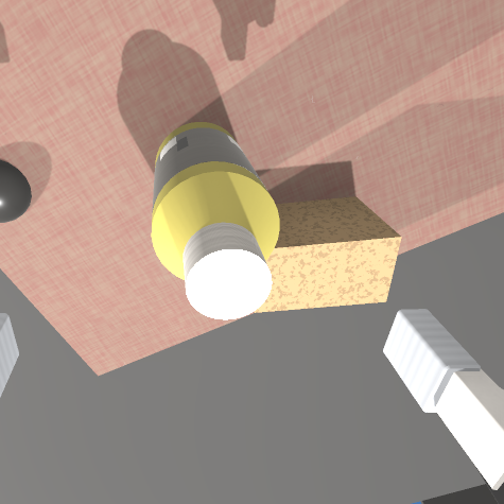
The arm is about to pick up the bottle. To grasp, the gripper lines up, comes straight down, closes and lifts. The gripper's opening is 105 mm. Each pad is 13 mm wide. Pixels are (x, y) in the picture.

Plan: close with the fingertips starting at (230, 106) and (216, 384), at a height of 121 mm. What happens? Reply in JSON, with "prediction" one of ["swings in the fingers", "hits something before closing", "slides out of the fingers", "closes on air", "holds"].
{"prediction": "holds"}
